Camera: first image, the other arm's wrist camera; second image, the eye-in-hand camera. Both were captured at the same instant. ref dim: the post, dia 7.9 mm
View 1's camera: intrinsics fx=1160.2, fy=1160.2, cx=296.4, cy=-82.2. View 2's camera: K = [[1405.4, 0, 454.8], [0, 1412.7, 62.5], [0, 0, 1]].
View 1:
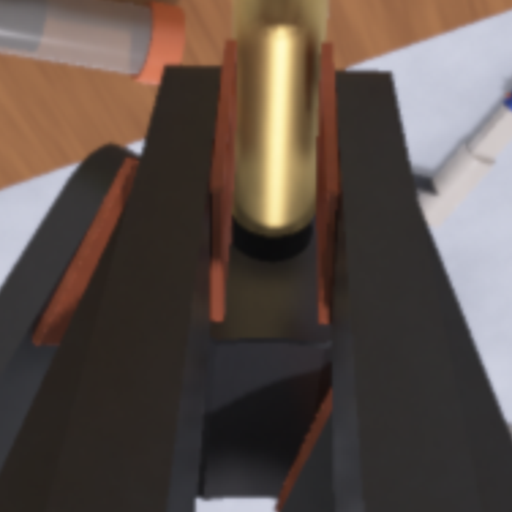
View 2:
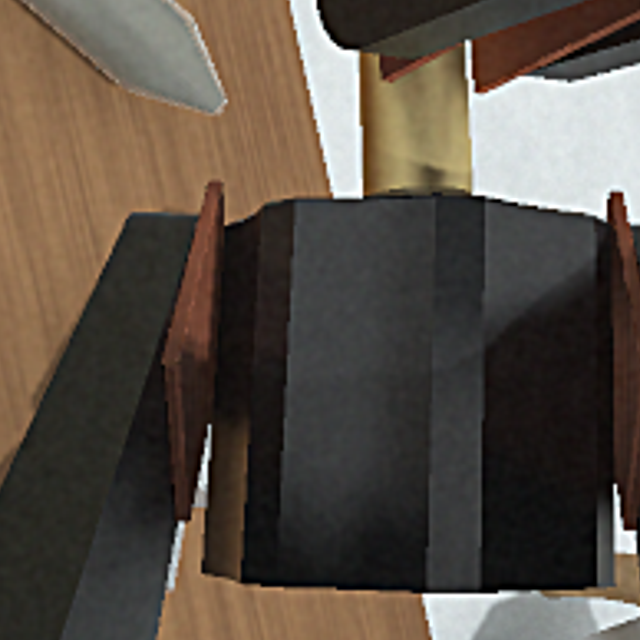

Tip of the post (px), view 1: [273, 204]
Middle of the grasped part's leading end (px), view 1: [269, 227]
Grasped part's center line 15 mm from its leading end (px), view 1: [257, 333]
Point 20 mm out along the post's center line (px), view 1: [267, 352]
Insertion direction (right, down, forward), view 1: [0.04, -0.87, -0.49]
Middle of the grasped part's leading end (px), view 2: [421, 229]
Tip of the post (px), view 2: [418, 198]
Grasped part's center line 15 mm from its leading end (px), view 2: [415, 453]
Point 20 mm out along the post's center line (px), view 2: [431, 494]
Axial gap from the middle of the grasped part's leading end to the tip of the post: 2.4 mm
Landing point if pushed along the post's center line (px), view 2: [419, 196]
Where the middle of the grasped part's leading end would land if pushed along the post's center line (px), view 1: [269, 208]
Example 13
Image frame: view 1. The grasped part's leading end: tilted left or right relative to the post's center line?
Right
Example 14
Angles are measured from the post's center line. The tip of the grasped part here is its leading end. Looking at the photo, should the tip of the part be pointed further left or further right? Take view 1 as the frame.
It should be pointed further left.
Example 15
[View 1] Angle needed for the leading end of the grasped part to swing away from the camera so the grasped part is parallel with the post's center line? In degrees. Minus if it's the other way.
2
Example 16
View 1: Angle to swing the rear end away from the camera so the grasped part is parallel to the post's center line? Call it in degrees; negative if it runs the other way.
-2
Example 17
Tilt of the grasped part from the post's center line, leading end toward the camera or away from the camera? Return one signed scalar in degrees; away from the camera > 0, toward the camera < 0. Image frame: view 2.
0
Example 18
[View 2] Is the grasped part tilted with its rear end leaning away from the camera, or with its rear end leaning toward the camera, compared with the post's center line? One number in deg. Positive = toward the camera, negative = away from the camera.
0
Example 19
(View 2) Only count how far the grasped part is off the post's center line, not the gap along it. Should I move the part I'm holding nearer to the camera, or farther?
I should move it farther.
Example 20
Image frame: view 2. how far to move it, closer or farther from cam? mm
farther, 0.7 mm
